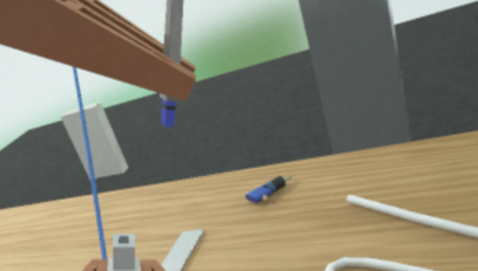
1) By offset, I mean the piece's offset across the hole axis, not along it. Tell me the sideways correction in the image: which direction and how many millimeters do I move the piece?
Left, 10.1 mm
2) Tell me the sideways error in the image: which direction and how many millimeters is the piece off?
Right, 10.1 mm
